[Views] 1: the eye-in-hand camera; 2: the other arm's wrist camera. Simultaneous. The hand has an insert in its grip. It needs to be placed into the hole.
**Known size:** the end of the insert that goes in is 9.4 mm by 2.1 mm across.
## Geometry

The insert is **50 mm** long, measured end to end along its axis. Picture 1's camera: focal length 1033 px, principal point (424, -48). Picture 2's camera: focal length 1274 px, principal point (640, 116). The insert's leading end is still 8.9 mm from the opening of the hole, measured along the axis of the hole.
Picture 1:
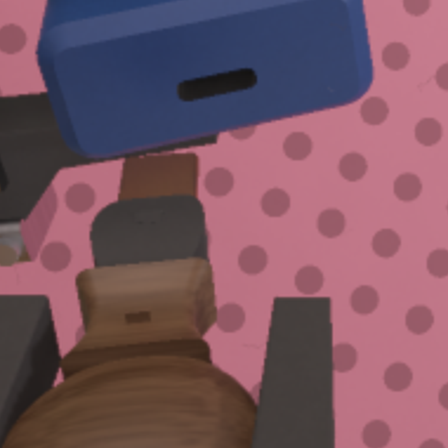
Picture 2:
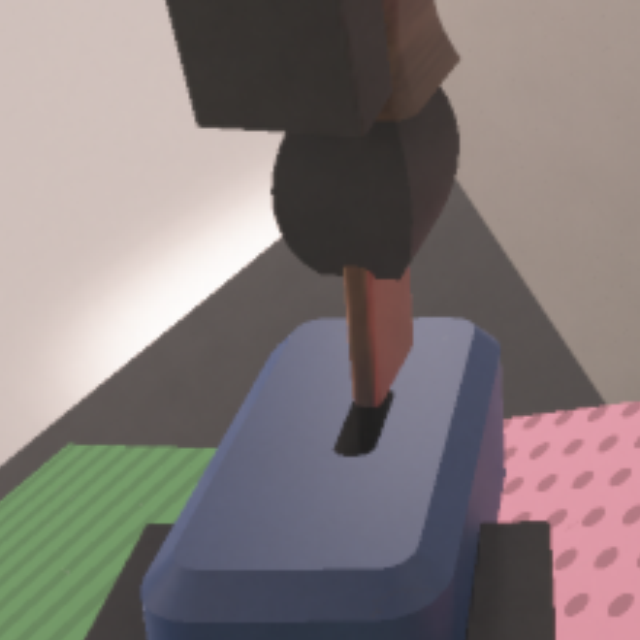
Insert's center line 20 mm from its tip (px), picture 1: (150, 277)
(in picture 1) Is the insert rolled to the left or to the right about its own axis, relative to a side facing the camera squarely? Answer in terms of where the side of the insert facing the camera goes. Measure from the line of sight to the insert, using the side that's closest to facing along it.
Left
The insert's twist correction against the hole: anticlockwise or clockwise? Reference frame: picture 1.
The twist correction is anticlockwise.
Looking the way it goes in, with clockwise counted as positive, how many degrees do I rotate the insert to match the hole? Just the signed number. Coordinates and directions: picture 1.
-7
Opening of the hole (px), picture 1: (217, 84)
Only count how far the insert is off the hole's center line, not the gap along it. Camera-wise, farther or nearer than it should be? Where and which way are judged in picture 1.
Farther
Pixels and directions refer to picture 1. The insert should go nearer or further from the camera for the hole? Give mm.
Nearer, 5.1 mm.
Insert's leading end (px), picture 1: (161, 160)
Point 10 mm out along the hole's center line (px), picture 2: (356, 311)
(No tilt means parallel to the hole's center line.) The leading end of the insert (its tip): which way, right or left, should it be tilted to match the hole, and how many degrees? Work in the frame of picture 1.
Left, 3°
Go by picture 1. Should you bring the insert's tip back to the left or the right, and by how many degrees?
The left, 3°
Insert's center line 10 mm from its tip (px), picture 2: (376, 253)
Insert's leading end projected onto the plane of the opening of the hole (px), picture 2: (392, 476)
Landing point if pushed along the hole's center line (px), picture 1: (161, 120)
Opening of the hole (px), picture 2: (365, 420)
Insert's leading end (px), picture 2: (384, 373)
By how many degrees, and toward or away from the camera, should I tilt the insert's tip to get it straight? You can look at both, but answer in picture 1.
2 degrees, away from the camera.
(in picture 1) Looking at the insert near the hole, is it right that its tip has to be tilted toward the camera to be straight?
No
